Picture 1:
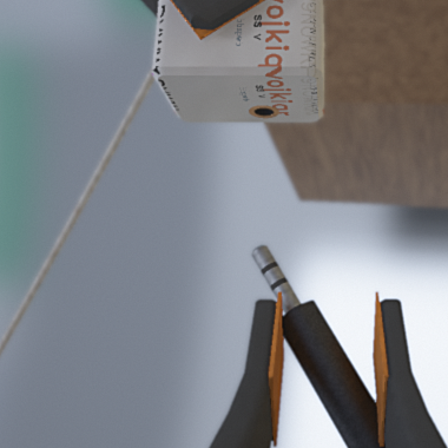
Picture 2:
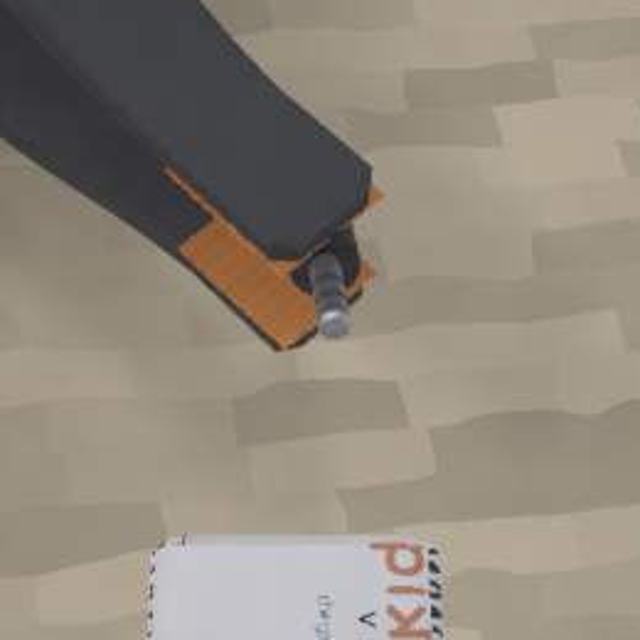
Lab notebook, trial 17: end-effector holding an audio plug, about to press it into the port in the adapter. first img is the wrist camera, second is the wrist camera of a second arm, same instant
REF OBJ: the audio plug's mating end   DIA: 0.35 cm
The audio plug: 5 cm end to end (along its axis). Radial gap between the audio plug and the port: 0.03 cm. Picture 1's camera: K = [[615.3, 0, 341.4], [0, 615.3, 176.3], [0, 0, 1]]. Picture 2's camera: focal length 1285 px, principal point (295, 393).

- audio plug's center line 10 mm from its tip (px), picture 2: (327, 282)
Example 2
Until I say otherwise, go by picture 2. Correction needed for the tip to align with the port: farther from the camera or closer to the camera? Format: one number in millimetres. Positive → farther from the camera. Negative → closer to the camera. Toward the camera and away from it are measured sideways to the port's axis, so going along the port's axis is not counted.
0
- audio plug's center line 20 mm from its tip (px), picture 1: (312, 340)
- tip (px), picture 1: (258, 248)
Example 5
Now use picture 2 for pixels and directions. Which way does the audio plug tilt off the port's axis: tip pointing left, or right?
right
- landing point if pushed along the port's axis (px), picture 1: (263, 109)
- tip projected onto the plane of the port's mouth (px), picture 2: (339, 598)
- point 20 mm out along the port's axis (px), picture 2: (347, 404)
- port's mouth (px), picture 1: (264, 111)
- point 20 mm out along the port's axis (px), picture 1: (260, 205)
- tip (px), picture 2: (335, 327)
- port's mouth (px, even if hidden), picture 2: (350, 598)
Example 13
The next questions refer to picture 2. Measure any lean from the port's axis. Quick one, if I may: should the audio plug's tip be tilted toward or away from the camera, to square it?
Away
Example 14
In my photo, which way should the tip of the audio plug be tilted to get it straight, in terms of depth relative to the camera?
Away from the camera
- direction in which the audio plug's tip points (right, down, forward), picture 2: [0.06, 0.54, -0.84]
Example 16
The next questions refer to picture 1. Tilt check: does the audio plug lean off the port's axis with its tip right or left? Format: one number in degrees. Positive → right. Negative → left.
-31
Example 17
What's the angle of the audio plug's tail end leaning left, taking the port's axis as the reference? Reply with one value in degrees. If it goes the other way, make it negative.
-31
